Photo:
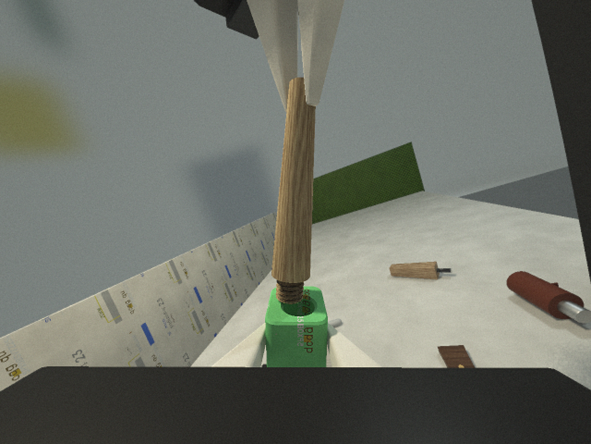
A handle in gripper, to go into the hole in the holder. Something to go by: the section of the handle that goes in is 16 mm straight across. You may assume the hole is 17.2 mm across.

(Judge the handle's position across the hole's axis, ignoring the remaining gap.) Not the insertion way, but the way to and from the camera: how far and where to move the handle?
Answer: 6 mm closer to the camera
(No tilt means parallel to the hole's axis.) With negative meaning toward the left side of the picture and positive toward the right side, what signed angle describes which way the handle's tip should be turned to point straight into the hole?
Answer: +3.7°
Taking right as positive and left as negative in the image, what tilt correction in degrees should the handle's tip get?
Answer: 3.7°
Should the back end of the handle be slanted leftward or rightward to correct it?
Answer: It should be slanted leftward.
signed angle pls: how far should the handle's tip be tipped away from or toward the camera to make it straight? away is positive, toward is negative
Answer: +2.4°
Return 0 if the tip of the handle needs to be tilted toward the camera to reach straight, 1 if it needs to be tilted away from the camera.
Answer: 1
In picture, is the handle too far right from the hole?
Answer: No
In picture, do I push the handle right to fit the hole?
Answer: Yes
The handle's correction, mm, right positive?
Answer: 5 mm
